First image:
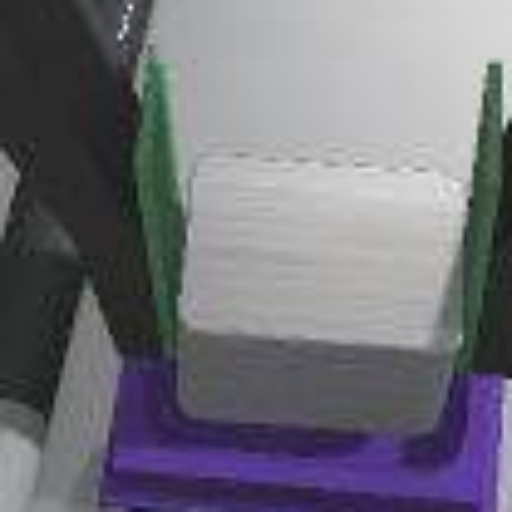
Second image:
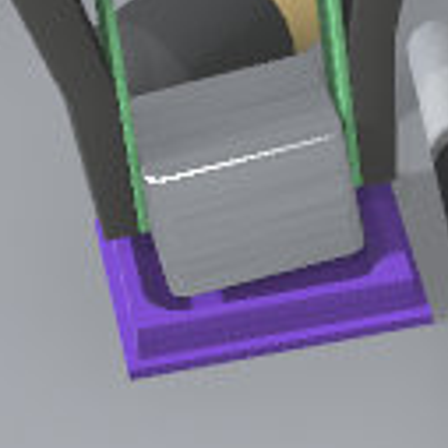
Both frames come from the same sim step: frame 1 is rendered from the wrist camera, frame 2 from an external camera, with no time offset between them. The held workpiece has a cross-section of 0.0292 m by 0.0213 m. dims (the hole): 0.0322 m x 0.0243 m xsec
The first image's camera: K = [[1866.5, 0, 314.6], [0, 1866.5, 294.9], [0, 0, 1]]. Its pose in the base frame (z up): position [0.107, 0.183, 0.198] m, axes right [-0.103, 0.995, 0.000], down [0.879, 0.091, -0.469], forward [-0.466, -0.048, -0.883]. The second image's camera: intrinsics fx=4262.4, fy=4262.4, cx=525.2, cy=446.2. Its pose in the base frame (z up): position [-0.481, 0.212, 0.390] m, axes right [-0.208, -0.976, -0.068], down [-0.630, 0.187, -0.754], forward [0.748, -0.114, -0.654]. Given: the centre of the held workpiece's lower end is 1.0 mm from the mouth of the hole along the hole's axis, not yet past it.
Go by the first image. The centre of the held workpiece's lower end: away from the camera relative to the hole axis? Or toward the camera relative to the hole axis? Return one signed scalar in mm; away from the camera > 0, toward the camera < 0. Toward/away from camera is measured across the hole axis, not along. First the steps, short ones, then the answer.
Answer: The first image: leading end at (312, 342), hole at (312, 352)
The second image: leading end at (256, 233), hole at (256, 236)
Let g be the gap along the axis, d the offset away from the first image's camera, and s the offset to the right in the first image
s ≈ 0.1 mm
In the first image it looks 1.1 mm out along the axis: 0.44 g + 0.9 d = 1.1
In the second image it looks 0.4 mm out along the axis: 0.79 g - 0.6 d - 0.11 s = 0.4
Solving: g = 1.1 mm, d = 0.7 mm
=> 0.7

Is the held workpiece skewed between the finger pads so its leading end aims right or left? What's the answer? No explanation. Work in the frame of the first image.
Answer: left
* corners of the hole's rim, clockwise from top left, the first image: (186, 246), (460, 271), (446, 464), (156, 436)
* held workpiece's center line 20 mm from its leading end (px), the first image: (324, 257)
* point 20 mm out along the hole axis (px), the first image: (312, 267)
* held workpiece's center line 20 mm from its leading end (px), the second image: (232, 125)
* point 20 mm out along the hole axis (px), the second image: (240, 126)
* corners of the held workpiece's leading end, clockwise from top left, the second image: (146, 216), (336, 167), (368, 250), (173, 302)
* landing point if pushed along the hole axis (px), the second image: (256, 239)
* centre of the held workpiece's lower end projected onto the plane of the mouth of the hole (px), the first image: (312, 346)
